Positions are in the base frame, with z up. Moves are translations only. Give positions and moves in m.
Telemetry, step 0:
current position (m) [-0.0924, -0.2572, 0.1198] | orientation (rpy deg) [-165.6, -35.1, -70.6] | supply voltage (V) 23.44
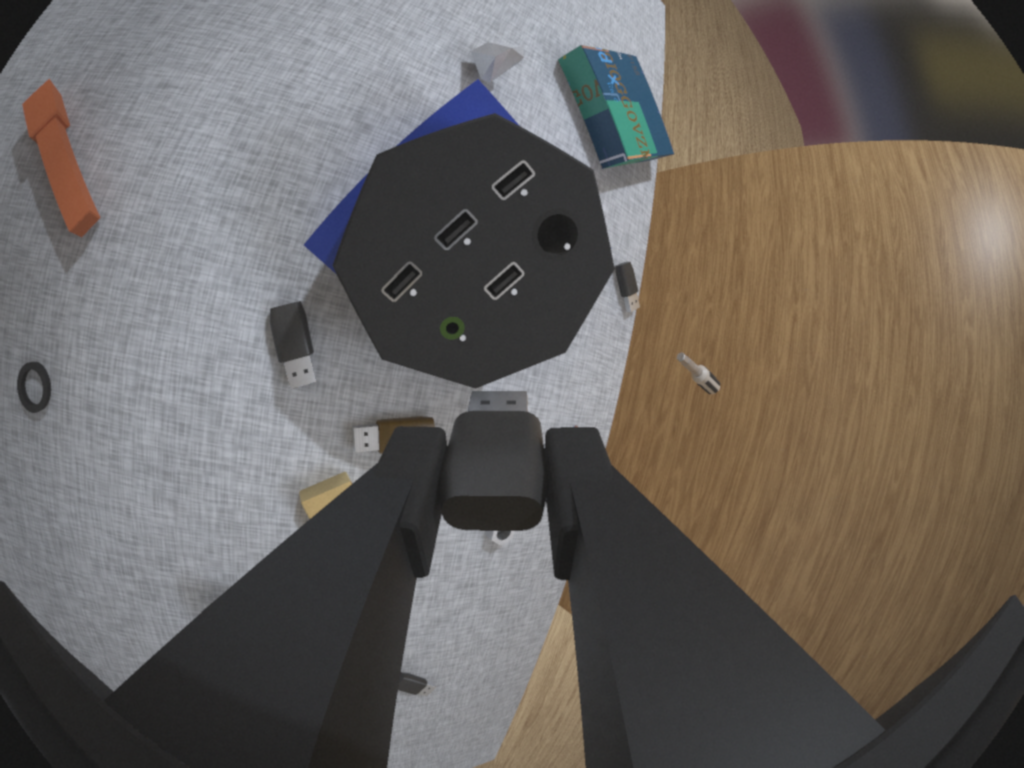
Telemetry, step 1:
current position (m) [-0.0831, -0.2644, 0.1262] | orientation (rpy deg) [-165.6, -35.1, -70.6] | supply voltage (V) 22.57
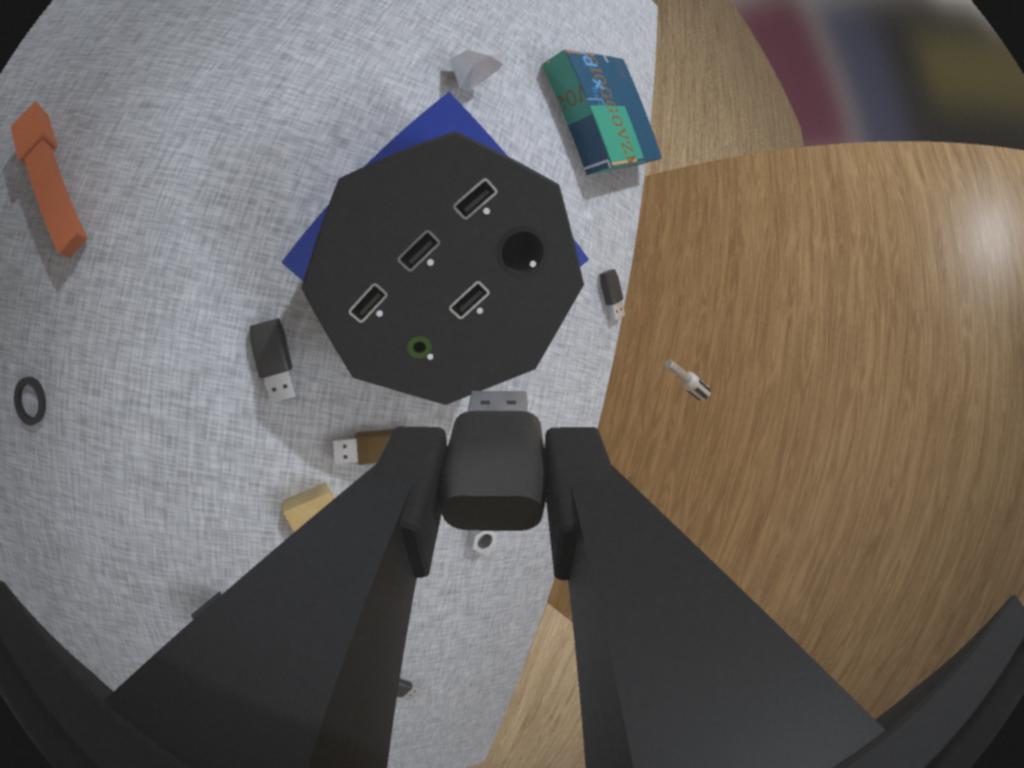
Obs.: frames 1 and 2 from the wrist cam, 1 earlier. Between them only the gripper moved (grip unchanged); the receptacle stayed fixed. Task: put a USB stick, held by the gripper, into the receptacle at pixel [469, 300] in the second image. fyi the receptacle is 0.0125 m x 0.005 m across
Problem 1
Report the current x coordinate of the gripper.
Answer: -0.0831
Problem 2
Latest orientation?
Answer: [-165.6, -35.1, -70.6]
